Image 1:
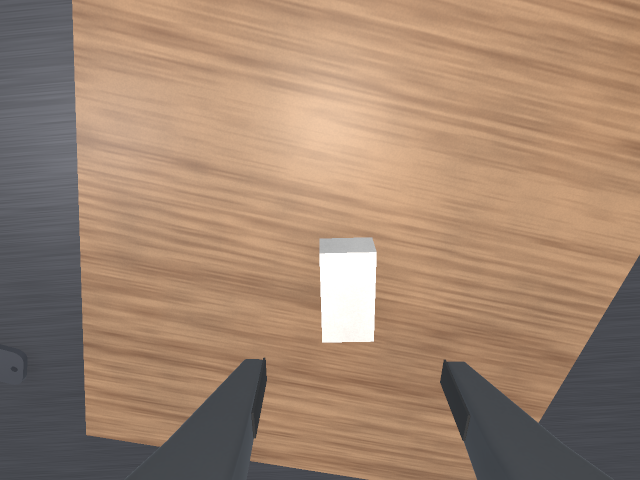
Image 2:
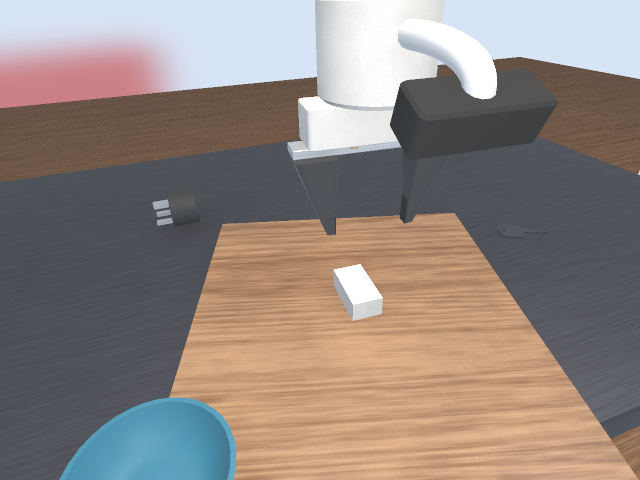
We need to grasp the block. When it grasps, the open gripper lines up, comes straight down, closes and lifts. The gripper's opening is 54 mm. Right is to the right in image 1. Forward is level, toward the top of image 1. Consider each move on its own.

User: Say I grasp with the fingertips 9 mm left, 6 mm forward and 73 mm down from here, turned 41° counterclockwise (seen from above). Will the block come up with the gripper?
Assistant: No

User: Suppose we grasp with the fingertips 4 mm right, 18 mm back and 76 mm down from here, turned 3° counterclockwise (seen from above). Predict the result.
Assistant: It's held firmly, and lifts cleanly.

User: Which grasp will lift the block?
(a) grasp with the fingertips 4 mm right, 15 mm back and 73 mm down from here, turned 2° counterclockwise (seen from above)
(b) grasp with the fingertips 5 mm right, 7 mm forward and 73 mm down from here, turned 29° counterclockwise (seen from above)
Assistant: (a)

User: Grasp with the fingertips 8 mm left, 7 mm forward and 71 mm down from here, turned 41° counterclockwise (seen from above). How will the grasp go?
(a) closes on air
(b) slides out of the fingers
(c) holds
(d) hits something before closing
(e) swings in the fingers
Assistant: b

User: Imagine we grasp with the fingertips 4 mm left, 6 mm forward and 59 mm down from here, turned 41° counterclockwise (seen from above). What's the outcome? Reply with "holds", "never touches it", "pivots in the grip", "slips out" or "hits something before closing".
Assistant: never touches it

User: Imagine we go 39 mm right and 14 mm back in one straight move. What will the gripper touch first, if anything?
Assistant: Nothing
